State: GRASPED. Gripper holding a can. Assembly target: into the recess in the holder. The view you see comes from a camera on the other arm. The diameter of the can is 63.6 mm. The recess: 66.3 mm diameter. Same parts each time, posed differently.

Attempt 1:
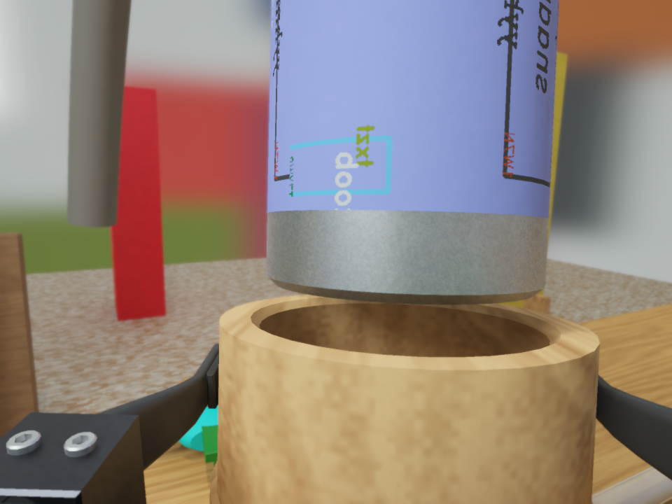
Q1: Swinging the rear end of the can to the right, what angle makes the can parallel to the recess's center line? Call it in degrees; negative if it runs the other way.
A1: 0
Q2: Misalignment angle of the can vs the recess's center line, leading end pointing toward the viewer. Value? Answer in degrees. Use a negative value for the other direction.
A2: 0
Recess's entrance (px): [398, 316]
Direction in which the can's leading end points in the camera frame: [-0.03, 1.00, 0.04]

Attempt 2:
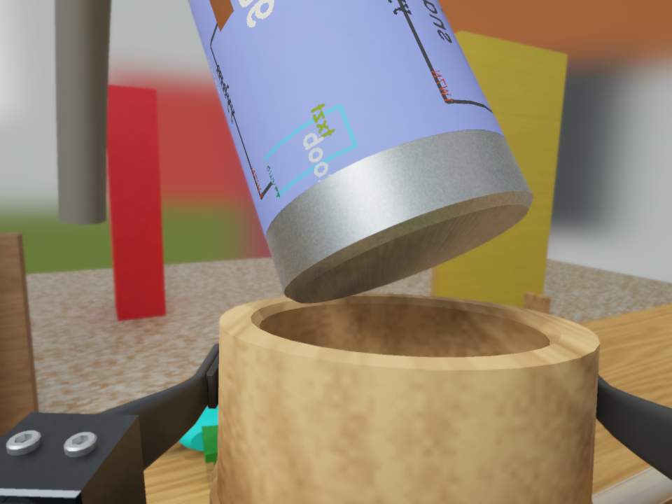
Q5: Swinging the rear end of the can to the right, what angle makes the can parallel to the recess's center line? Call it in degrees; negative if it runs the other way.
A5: 23
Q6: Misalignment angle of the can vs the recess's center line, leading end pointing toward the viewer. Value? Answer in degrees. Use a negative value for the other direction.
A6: 13
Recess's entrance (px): [398, 316]
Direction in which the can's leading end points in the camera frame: [0.33, 0.91, -0.23]

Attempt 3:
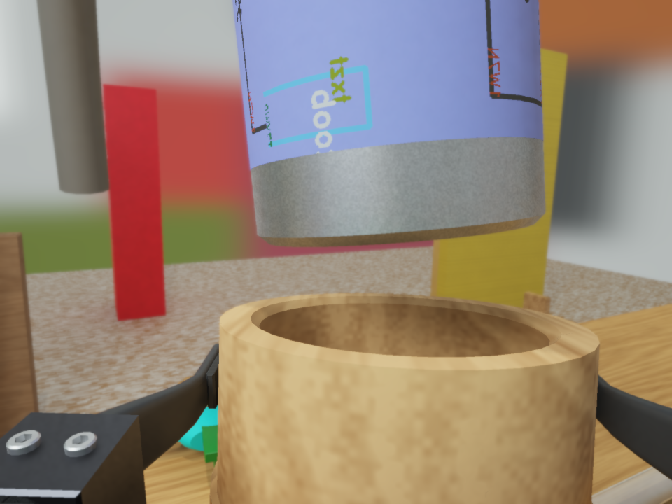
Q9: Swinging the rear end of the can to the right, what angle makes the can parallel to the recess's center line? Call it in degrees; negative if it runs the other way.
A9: 6
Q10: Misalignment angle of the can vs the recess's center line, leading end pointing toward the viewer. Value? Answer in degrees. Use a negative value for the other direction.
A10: -5
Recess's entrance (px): [398, 316]
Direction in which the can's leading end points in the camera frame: [0.09, 0.99, 0.11]

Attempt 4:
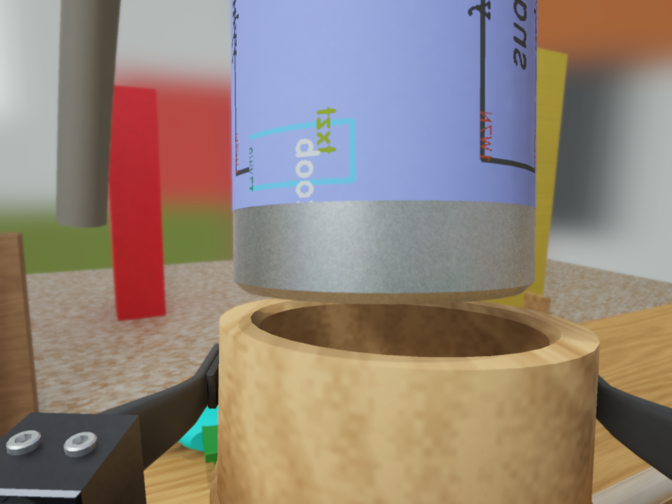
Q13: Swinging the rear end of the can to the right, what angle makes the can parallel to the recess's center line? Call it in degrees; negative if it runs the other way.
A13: 2
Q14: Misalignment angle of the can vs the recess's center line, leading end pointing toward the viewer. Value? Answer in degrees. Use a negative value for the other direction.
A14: 1
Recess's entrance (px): [398, 316]
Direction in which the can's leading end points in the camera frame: [0.00, 1.00, 0.03]

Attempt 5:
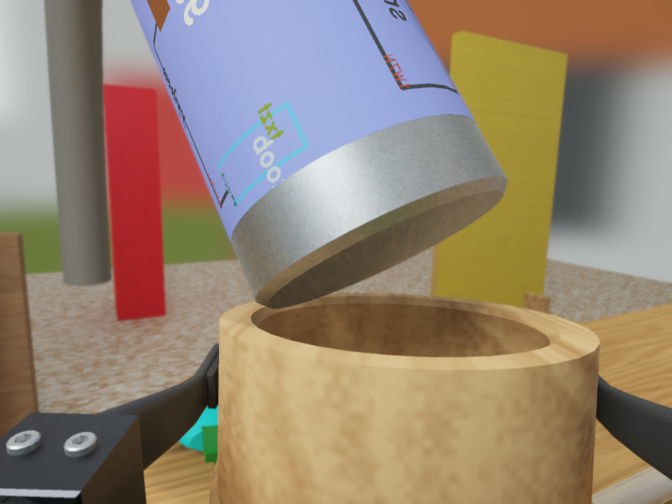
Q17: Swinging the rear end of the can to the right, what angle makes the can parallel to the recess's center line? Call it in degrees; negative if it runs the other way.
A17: 27
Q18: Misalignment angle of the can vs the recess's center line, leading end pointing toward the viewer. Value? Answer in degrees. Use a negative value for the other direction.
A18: 11
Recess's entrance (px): [398, 316]
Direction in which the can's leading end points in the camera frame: [0.41, 0.89, -0.19]

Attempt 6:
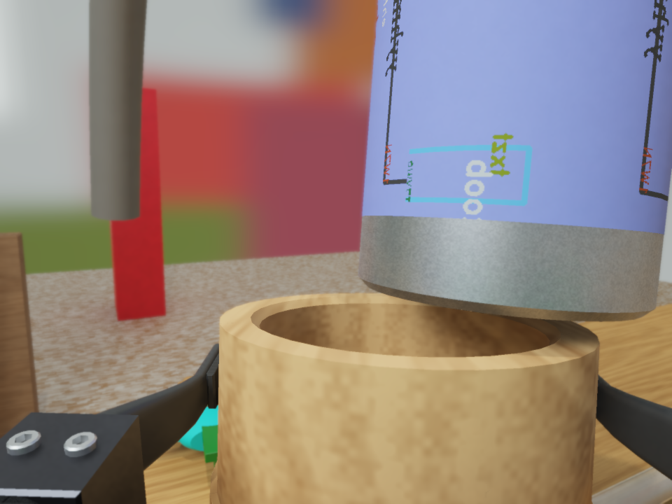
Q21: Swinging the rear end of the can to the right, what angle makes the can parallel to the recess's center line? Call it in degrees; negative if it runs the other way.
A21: -3
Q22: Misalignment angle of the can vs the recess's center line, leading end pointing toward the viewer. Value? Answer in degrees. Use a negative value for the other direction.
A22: 0
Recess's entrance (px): [398, 316]
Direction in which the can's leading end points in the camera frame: [-0.07, 1.00, 0.06]

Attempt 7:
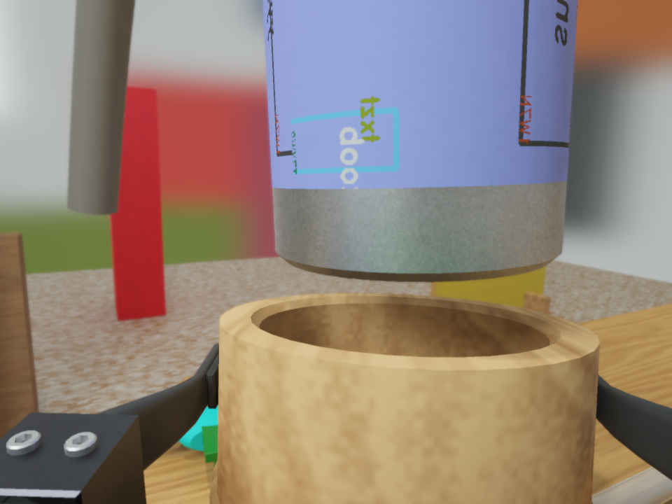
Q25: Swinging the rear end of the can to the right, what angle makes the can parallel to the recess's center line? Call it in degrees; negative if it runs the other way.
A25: 2
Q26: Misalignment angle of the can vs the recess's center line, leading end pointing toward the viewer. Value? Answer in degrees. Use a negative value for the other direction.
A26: -8
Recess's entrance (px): [398, 316]
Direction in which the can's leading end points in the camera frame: [0.03, 0.98, 0.17]

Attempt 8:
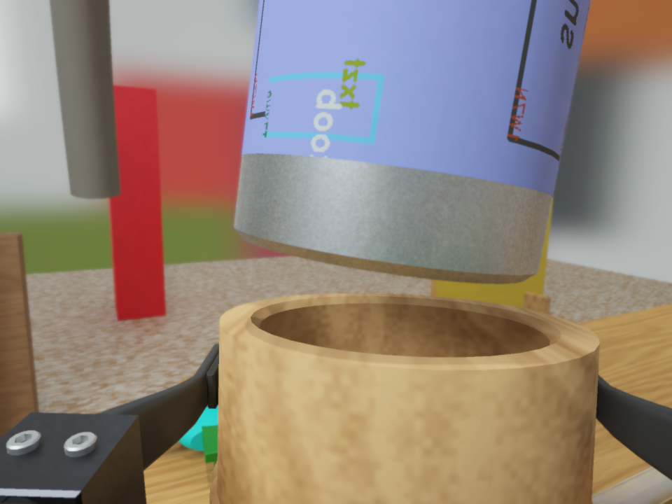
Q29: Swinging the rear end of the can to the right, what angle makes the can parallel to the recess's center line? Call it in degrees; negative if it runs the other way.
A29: -7
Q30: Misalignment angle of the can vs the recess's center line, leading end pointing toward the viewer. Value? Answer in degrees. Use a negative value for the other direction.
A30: -3
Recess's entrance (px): [398, 316]
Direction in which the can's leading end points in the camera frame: [-0.14, 0.98, 0.11]
